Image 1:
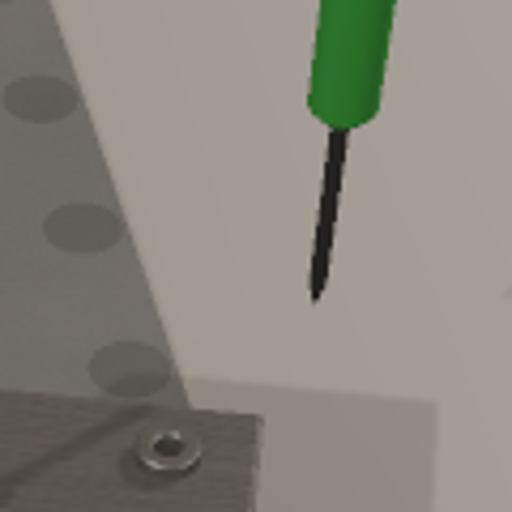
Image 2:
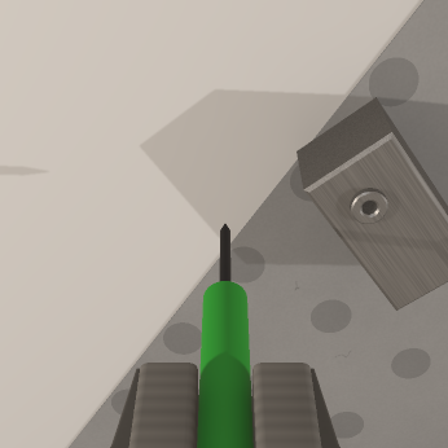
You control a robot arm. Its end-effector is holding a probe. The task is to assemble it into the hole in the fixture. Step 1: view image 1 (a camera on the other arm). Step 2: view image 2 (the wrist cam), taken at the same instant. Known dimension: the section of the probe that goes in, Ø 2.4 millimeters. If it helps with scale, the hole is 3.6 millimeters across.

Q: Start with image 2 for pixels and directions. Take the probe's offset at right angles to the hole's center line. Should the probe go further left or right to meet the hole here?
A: right
